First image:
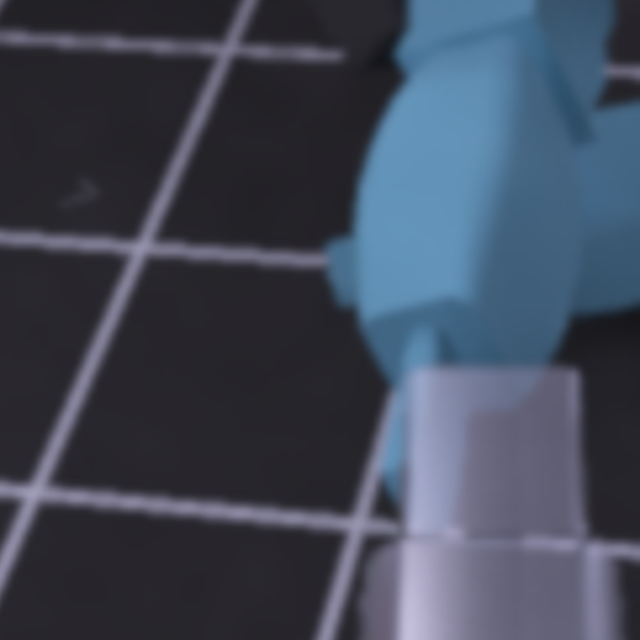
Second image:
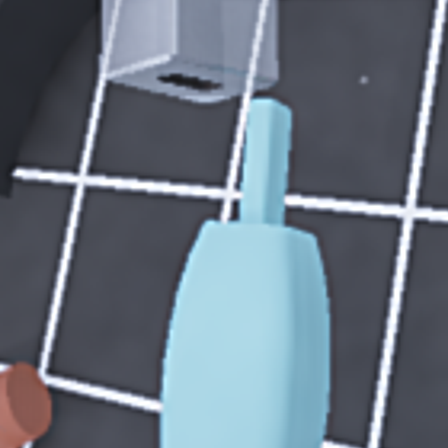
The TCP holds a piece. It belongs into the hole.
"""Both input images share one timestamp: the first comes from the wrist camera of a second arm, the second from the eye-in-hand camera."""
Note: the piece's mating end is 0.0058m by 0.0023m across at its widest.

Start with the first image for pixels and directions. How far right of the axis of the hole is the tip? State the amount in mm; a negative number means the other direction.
-4.2
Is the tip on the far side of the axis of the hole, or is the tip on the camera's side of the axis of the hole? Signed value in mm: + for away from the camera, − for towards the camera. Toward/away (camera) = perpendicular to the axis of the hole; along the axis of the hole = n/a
5.5
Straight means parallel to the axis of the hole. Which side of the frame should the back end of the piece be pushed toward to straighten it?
Left
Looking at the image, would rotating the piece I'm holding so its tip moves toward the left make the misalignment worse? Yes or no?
Yes
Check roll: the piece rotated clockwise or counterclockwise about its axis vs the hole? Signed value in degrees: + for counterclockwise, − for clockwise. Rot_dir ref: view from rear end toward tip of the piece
-24.4
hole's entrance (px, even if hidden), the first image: (491, 454)
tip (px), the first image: (415, 502)
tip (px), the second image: (270, 104)
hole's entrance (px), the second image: (190, 82)
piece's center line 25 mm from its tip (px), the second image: (246, 404)
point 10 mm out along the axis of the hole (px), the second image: (190, 197)
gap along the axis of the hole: 1.8 mm
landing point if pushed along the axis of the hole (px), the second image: (270, 84)
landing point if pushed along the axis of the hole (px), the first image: (414, 527)
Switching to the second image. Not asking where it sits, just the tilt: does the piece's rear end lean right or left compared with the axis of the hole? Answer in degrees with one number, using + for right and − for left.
-5.6
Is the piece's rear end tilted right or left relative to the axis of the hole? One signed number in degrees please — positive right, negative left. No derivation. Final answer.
-5.6
